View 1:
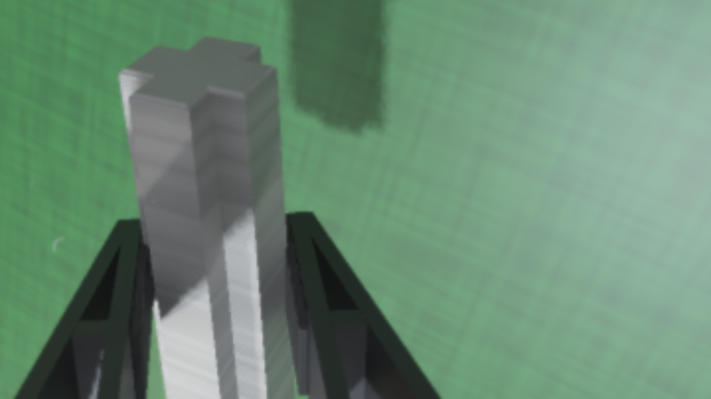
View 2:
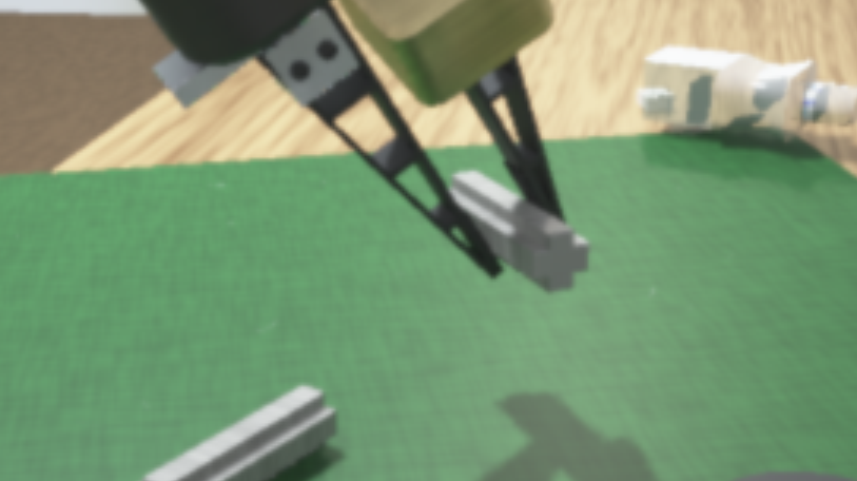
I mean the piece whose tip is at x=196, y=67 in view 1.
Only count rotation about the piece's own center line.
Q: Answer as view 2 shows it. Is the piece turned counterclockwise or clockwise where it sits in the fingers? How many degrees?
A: 31° clockwise

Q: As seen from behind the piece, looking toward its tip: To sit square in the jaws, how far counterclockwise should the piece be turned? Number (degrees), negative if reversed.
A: -31

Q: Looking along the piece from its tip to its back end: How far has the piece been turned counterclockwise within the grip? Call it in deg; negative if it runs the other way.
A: -31

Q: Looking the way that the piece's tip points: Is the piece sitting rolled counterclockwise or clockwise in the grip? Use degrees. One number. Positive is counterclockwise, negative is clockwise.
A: 31
